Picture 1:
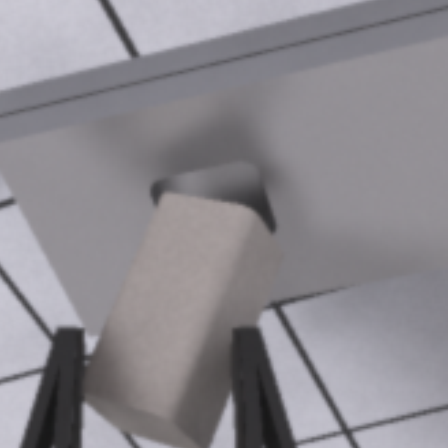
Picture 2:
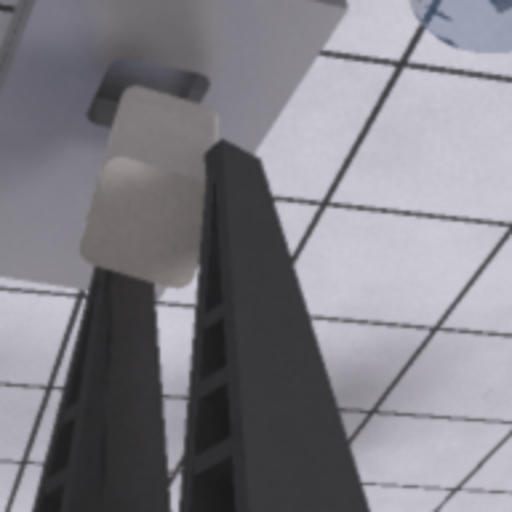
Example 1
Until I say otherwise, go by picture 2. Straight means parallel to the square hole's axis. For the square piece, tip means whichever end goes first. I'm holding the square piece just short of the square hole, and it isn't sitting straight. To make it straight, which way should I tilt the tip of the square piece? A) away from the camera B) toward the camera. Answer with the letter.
B
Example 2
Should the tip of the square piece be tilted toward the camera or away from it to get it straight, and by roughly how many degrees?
Toward the camera, 31°
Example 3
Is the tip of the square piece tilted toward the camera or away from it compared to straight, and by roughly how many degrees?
Away from the camera, 31°
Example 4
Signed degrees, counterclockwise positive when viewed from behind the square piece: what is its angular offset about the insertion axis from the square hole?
+3
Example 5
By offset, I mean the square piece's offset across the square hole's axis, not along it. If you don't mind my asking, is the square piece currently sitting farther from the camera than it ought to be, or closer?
farther
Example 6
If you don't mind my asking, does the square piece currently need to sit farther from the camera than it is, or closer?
closer
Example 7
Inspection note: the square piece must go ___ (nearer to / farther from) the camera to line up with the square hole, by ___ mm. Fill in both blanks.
Nearer to, 2.5 mm
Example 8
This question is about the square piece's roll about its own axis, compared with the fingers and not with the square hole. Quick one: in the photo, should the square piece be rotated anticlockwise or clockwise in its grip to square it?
It should be rotated clockwise in its grip.
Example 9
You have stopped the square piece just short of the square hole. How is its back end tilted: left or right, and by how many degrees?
Left, 4°
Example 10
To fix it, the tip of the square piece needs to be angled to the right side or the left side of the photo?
It needs to be angled to the left side.
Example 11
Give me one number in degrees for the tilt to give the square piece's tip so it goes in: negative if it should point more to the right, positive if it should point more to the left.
+4°
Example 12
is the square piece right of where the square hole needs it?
yes
